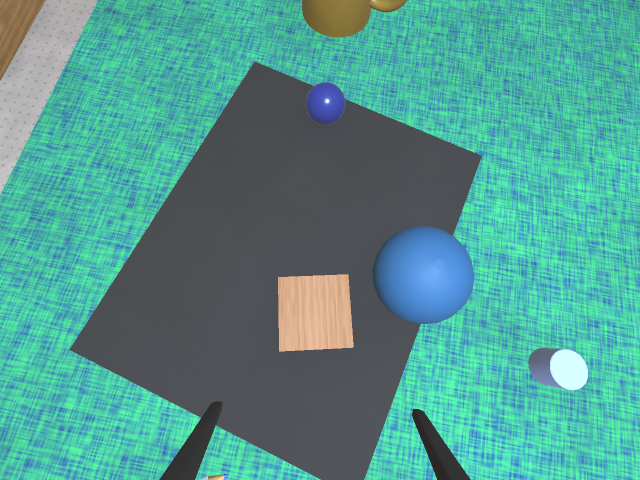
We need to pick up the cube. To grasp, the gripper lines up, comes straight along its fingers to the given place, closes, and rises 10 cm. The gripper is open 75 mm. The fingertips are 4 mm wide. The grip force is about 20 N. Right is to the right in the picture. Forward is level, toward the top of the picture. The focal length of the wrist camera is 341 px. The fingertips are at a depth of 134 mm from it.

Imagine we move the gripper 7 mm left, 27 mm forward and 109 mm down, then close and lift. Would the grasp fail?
No.
